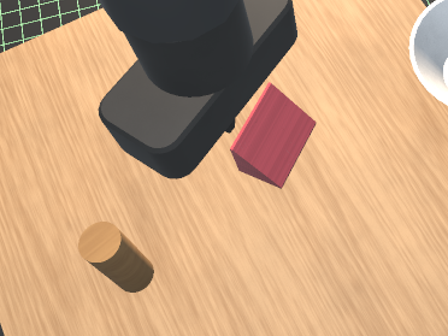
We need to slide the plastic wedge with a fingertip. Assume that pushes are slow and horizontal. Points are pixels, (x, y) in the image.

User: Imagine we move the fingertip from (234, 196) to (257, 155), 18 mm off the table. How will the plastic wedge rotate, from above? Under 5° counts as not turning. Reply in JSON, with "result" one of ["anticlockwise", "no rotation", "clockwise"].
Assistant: {"result": "no rotation"}
